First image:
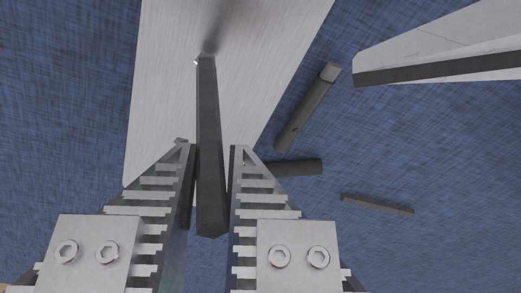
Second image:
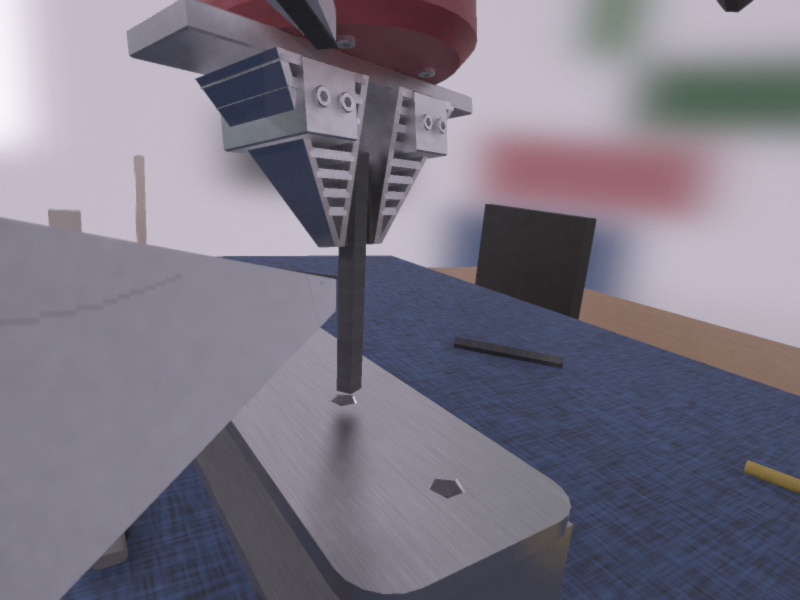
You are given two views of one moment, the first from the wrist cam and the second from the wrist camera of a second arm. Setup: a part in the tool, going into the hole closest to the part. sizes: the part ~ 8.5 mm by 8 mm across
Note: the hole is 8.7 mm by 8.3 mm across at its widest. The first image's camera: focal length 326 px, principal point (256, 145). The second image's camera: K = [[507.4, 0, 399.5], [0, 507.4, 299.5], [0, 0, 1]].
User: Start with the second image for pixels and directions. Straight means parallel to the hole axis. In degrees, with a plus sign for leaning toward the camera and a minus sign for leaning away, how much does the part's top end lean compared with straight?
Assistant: +8°
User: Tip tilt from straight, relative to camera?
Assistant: 8° away from the camera.
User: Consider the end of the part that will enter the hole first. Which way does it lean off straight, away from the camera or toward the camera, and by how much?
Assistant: Away from the camera, 8°
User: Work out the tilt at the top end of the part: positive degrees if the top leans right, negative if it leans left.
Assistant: -2°
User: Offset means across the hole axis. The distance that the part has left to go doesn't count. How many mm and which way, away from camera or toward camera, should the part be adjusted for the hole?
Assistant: 2 mm away from the camera.
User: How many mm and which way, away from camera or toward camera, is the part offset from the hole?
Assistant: 2 mm toward the camera.
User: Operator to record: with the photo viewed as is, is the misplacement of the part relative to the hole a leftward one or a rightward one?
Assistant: Rightward
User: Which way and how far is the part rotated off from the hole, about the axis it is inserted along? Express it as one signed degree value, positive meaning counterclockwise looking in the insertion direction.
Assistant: +18°
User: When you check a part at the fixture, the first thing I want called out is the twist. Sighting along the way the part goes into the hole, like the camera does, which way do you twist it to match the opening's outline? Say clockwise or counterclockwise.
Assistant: clockwise
